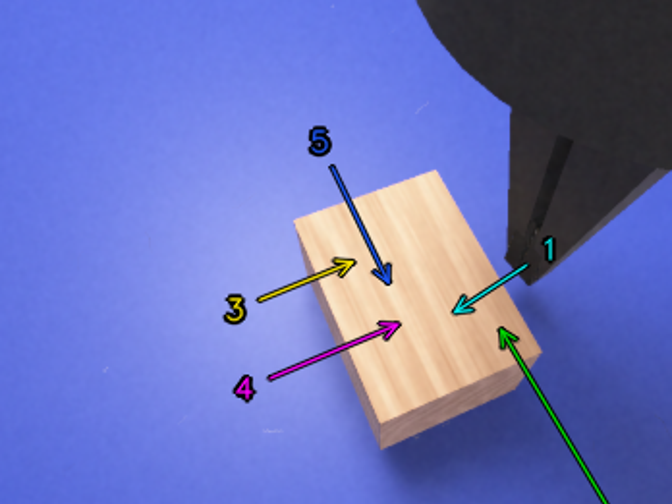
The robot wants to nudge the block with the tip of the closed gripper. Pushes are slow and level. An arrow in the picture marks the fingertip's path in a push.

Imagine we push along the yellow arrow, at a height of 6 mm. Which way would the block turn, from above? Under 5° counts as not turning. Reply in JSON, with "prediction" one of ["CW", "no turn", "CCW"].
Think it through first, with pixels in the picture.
The push goes from (259, 300) to (352, 262).
In the picture, it goes mostly right.
The center of mass is at (408, 308). Projected to the push's height, it's at (406, 322).
The push's line passes above the center of mass.
Pushing right, above the center of mass, turns it clockwise.
Answer: {"prediction": "CW"}
